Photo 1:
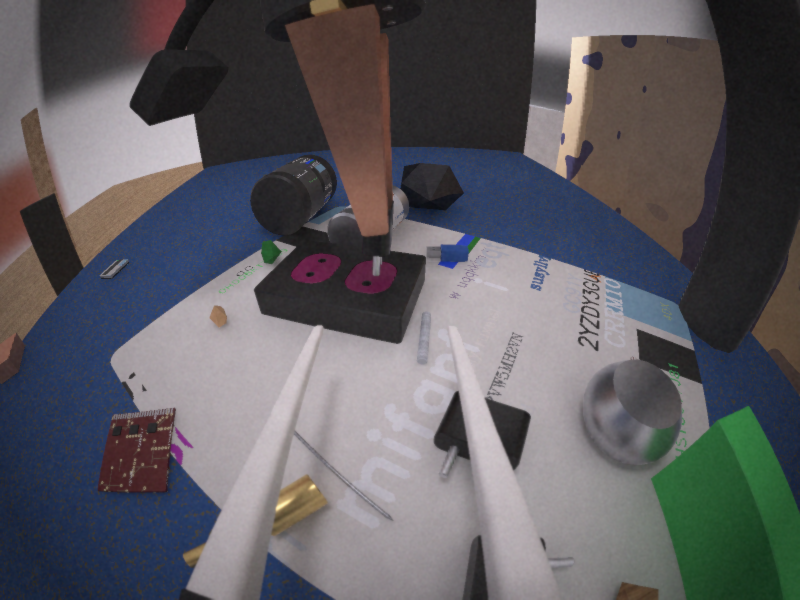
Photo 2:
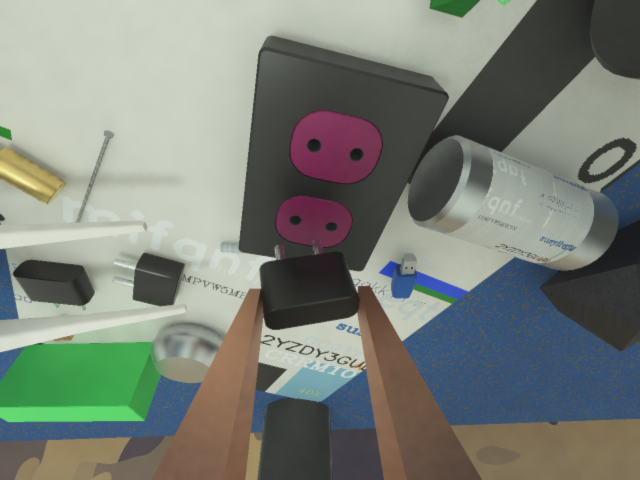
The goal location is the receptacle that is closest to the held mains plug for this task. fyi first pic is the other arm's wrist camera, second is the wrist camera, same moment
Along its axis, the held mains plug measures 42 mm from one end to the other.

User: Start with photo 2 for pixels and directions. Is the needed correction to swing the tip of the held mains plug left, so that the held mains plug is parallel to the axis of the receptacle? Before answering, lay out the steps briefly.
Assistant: Tip at [297, 244]
30 mm back along its center line: [308, 291]
If it were straight, that would be at [294, 291]
The difference has a component of 13.3 px right
At about 2.29 px/mm, that's 13.3 / 2.29 = 5.8 mm
Its tail end leans asin(5.8 / 30) = 11° that way, so its tip points left
So: No

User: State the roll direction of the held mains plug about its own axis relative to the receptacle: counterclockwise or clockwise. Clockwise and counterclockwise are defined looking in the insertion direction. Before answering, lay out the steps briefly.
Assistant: Across its tip, its midline runs from [274, 247] to [319, 241]
Matched to the receptacle, that would run from [274, 243] to [319, 245]
So it's rolled about 14° counterclockwise
So: Counterclockwise

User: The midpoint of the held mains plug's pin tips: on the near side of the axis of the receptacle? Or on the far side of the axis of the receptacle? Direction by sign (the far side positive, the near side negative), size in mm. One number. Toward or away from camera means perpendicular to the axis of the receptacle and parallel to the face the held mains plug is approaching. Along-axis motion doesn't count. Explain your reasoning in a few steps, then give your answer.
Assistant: Photo 2: tip at [297, 244], receptacle at [313, 223]
Photo 1: tip at [377, 269], receptacle at [371, 275]
Let g be the gap along the axis, d the offset away from photo 2's camera, and s the offset to the right in photo 2
s ≈ -7.9 mm
In photo 2 it looks 10.4 mm out along the axis: 0.63 g + 0.77 d + 0.03 s = 10.4
In photo 1 it looks 3.7 mm out along the axis: 0.84 g - 0.1 d + 0.54 s = 3.7
Solving: g = 10.1 mm, d = 5.5 mm
So: 5.5

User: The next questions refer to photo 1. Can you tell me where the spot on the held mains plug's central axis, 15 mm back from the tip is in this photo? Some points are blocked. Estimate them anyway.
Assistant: [378, 246]

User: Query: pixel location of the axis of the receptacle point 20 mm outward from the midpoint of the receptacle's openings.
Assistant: [370, 249]

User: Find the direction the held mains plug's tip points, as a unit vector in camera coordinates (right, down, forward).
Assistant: [-0.05, 0.89, 0.45]

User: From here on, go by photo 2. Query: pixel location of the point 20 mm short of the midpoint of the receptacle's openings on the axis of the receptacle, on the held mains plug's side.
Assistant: [313, 250]

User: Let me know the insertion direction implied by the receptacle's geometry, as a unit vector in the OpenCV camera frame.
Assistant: [0.02, -0.67, 0.74]

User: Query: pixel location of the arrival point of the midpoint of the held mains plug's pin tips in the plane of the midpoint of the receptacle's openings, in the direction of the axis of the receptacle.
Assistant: [298, 231]

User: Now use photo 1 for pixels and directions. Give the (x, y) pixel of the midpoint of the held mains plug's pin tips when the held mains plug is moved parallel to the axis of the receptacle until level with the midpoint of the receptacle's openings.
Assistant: [377, 282]
